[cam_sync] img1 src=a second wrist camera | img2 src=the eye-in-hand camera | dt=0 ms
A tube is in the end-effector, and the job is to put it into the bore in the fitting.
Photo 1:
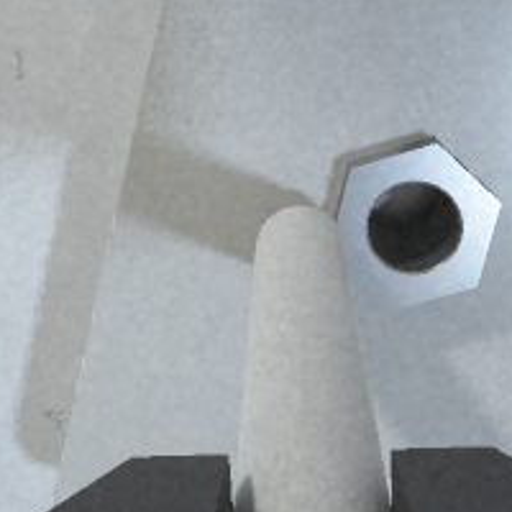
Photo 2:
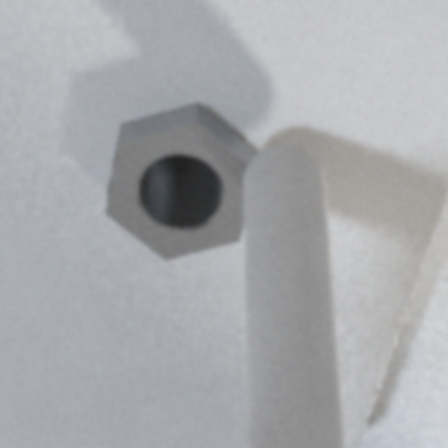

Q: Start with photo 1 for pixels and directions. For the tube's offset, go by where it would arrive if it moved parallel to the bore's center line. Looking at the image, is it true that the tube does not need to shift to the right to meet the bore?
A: No

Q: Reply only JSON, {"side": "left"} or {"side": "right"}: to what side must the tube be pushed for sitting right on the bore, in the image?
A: {"side": "right"}

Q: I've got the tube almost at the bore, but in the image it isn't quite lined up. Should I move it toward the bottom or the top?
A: top

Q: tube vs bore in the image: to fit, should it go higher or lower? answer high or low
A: high
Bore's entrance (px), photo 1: (414, 228)
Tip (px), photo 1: (300, 249)
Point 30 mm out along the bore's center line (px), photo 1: (438, 287)
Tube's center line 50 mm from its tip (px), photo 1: (305, 369)
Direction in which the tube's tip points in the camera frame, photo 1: [0.09, -0.24, 0.97]
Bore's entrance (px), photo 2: (180, 193)
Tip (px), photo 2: (284, 182)
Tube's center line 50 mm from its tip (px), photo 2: (293, 398)
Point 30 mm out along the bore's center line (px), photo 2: (174, 313)
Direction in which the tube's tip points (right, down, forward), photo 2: [-0.03, -0.69, 0.72]
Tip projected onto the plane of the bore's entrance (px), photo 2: (284, 177)
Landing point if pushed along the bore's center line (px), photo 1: (300, 246)

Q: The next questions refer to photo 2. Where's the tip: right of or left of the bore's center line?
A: Right

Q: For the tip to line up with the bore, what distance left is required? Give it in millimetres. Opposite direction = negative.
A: 15
